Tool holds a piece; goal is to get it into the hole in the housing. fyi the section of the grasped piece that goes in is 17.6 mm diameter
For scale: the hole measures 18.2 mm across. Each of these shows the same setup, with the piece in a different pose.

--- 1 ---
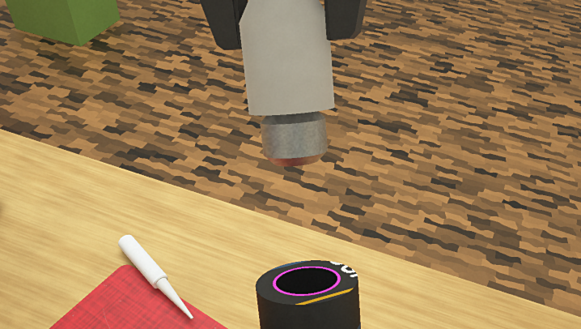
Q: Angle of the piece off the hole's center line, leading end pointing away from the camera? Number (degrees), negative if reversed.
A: 0
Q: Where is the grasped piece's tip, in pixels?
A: (296, 161)
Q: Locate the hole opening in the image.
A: (306, 280)

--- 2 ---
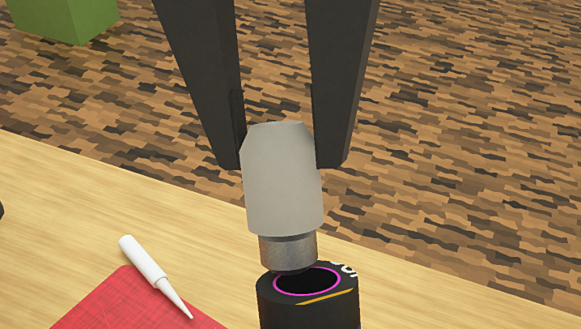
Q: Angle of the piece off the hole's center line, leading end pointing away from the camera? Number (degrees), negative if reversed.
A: 0
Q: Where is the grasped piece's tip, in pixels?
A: (290, 266)
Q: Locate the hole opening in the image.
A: (306, 280)

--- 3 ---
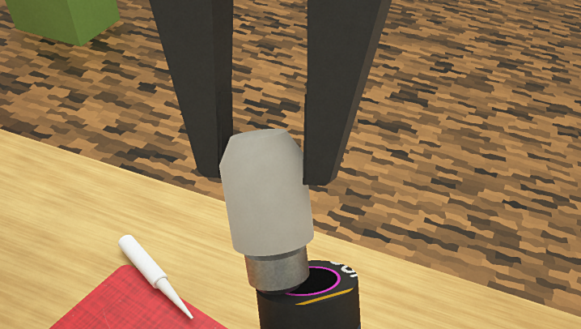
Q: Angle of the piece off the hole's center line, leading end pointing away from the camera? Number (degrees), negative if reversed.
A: +1
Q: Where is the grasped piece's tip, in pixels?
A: (280, 284)
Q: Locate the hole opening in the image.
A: (306, 280)

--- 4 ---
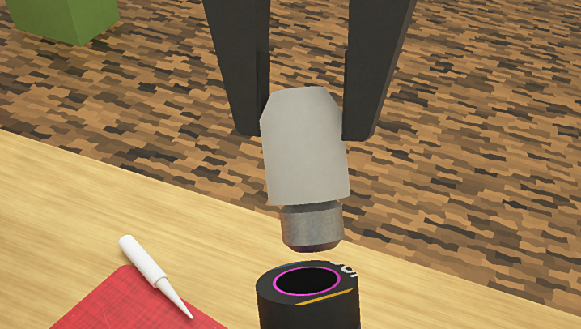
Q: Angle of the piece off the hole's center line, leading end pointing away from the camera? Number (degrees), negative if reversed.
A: -9
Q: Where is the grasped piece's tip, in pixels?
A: (314, 247)
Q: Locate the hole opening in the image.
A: (306, 280)

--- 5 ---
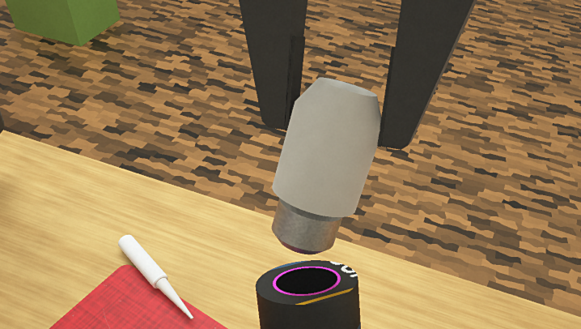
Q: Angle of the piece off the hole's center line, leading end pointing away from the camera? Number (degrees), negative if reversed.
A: +7
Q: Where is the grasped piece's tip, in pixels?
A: (300, 242)
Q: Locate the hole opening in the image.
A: (306, 280)

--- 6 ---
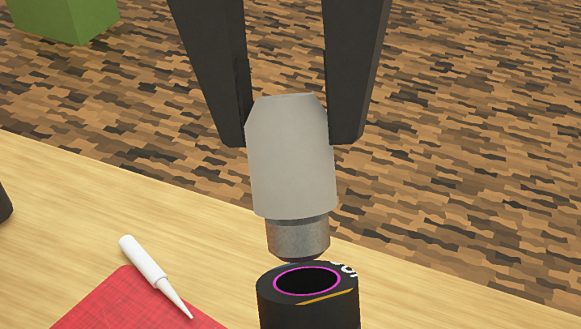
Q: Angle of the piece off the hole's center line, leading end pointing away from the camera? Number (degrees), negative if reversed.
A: 0
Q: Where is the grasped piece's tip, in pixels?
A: (300, 254)
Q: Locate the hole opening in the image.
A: (306, 280)

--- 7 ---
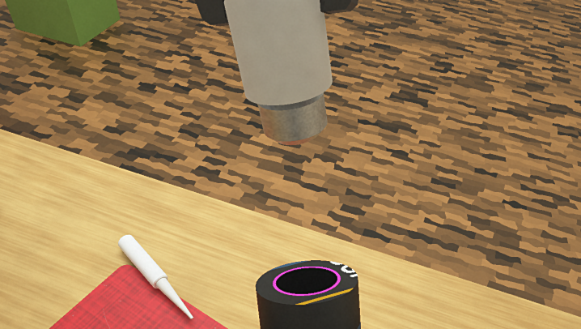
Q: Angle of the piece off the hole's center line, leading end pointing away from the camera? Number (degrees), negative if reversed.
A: +20
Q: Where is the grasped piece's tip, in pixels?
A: (296, 134)
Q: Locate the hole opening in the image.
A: (306, 280)

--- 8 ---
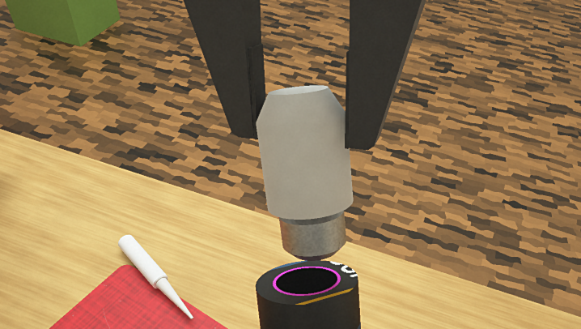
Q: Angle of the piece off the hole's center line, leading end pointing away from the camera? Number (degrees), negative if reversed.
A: +4
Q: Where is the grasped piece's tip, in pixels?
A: (315, 250)
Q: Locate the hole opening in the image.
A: (306, 280)
